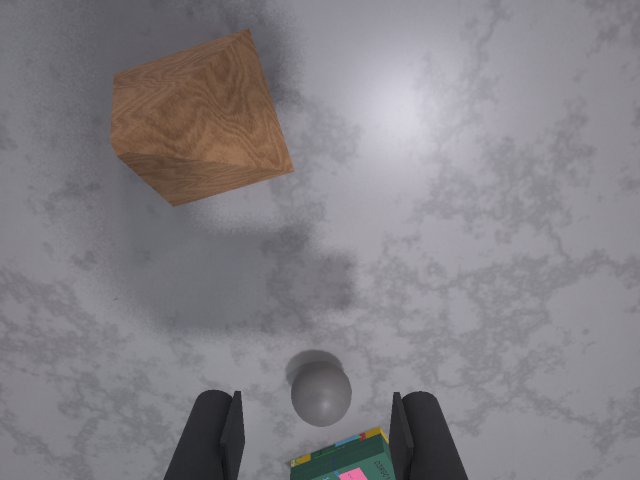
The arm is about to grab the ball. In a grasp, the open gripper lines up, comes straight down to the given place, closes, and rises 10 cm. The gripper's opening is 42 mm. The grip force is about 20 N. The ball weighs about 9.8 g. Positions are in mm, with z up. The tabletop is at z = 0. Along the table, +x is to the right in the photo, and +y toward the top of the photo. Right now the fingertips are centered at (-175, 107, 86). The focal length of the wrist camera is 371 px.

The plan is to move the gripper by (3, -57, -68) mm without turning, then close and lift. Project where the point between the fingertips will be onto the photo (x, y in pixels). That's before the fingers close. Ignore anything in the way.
(323, 395)

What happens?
It's held firmly, and lifts cleanly.

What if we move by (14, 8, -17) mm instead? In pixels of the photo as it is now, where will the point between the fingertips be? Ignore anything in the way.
(361, 355)

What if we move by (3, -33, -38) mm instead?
(324, 404)

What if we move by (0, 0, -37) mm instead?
(316, 339)
